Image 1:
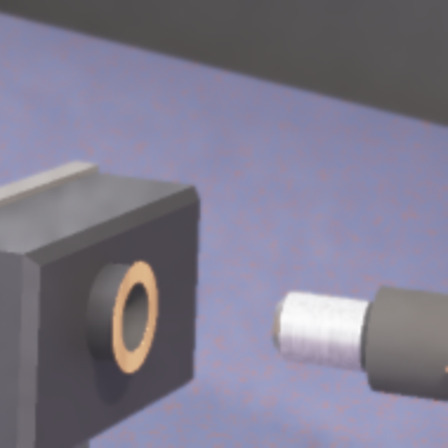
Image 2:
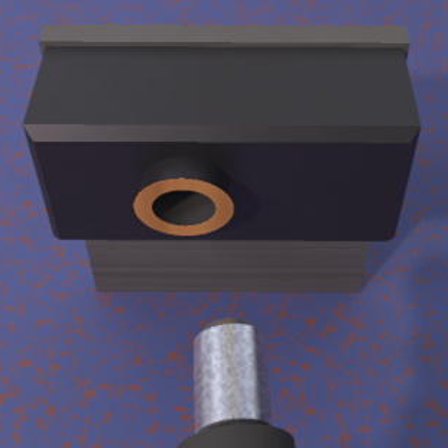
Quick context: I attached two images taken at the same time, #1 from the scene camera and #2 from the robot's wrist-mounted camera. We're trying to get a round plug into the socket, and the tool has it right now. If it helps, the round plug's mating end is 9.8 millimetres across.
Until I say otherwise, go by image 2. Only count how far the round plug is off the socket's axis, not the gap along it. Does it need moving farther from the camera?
Yes.
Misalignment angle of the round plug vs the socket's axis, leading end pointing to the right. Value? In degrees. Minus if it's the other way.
-4
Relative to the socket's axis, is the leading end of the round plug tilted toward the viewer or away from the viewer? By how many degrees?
Away, 1°
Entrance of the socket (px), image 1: (135, 317)
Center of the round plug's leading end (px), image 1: (279, 325)
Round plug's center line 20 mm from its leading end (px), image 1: (422, 344)
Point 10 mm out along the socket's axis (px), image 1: (201, 328)
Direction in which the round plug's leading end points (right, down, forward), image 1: [-0.88, -0.05, 0.48]
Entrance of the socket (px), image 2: (183, 208)
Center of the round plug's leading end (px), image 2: (228, 330)
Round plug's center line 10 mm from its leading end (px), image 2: (233, 411)
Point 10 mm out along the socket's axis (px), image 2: (179, 269)
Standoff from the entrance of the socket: 19 mm
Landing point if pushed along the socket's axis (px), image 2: (230, 207)
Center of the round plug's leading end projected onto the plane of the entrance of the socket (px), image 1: (155, 305)
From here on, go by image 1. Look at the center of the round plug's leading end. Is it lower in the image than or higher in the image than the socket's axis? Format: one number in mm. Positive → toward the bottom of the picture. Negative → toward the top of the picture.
-2
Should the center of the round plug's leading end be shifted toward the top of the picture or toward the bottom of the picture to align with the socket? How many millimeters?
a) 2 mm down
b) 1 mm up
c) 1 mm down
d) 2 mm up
a
